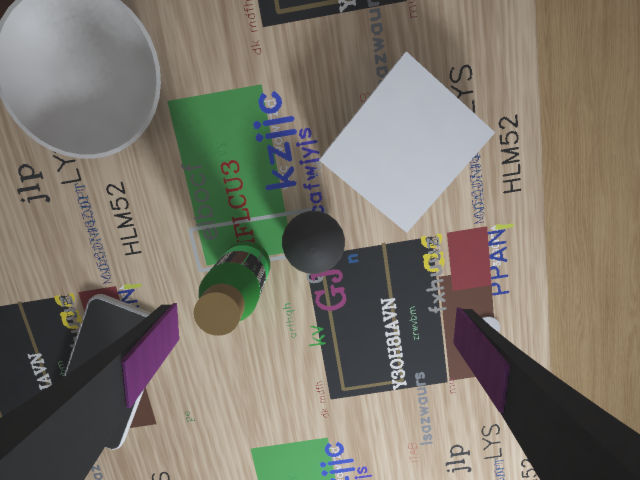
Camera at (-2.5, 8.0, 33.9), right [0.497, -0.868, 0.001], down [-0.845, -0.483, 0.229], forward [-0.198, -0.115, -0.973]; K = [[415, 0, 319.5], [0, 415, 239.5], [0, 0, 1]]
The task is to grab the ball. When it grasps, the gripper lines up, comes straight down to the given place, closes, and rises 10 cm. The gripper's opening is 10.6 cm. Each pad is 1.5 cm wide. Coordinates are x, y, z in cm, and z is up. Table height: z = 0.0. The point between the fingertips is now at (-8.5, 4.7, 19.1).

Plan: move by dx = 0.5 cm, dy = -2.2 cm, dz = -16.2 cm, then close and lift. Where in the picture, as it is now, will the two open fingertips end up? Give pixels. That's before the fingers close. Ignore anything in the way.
(277, 241) and (415, 243)

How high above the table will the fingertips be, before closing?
2.9 cm

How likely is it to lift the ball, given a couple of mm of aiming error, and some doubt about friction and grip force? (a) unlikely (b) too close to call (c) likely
c
